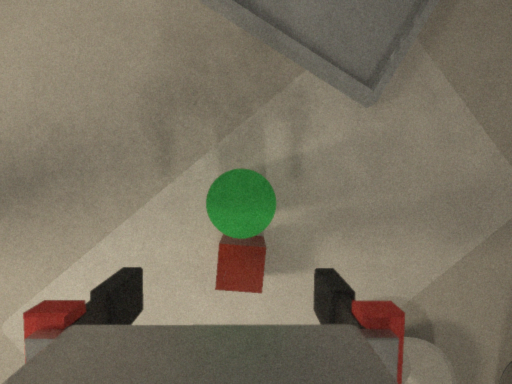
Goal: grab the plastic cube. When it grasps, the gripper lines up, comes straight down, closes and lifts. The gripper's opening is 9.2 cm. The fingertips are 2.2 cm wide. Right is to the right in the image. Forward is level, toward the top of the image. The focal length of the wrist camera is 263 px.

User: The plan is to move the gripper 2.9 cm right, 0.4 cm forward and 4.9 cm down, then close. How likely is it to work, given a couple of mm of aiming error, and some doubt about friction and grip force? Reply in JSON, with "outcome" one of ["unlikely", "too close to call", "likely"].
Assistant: {"outcome": "too close to call"}

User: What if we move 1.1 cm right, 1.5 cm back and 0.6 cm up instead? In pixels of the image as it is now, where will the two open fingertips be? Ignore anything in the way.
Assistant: [160, 322] and [336, 321]

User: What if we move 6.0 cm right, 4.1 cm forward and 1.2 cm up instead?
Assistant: [256, 215] and [441, 217]

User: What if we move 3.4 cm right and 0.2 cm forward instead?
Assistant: [207, 285] and [375, 285]

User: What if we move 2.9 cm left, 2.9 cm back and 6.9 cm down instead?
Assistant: [141, 288] and [256, 288]
